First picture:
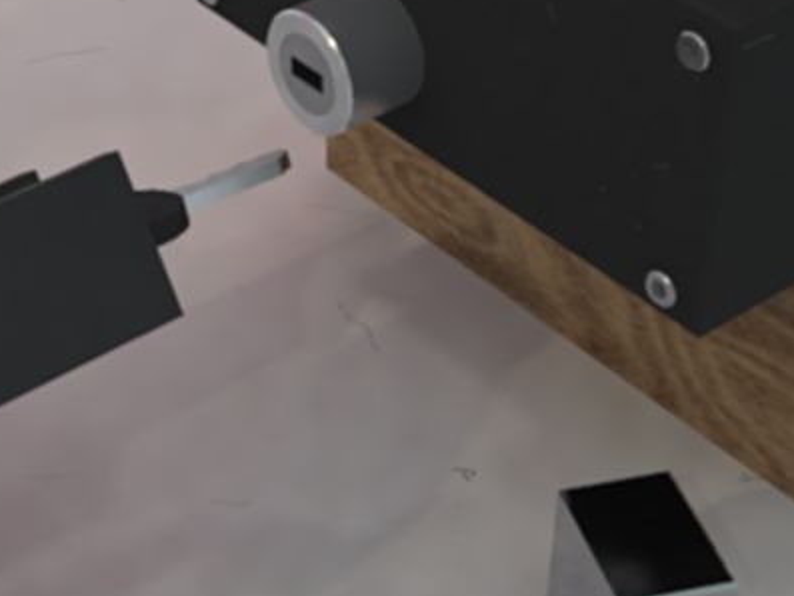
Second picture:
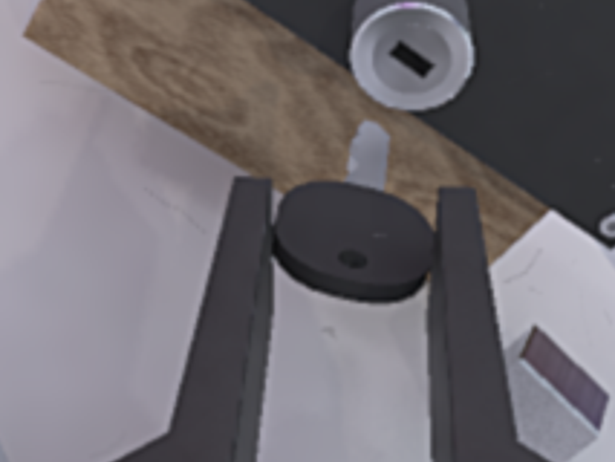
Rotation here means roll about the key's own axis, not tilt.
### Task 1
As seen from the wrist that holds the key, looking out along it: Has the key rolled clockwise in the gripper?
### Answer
yes
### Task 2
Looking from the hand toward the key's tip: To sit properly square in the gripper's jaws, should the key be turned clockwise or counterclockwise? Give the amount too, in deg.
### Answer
counterclockwise, 11°
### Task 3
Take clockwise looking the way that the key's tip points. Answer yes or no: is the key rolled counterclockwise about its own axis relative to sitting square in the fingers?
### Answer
no
